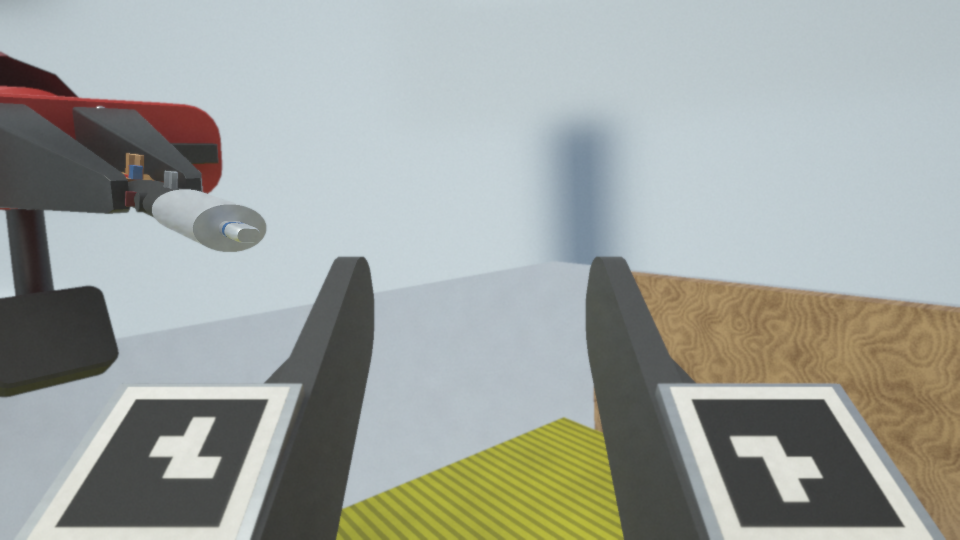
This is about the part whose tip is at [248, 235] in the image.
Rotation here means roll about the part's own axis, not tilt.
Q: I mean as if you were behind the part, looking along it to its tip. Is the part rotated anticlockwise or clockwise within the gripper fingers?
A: anticlockwise
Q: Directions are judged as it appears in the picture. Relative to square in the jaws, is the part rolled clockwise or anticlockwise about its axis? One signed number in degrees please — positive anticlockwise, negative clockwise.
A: -7
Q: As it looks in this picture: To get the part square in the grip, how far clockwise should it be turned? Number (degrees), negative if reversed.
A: -7
